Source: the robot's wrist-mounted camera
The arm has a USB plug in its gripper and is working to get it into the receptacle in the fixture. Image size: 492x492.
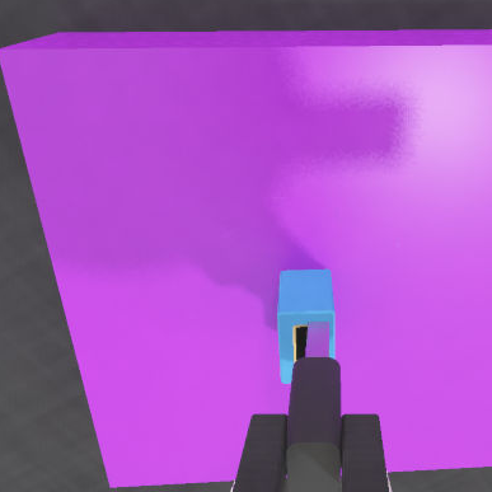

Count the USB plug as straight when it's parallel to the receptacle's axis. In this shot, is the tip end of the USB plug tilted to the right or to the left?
It's tilted to the right.

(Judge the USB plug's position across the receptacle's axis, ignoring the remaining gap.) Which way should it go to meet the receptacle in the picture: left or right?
Left

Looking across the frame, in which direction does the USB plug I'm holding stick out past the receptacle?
To the right.

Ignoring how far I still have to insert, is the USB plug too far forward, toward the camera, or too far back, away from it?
It's too far forward.

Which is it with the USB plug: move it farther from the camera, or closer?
Move it farther from the camera, 1.7 mm.

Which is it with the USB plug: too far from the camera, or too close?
Too close to the camera, 1.7 mm.
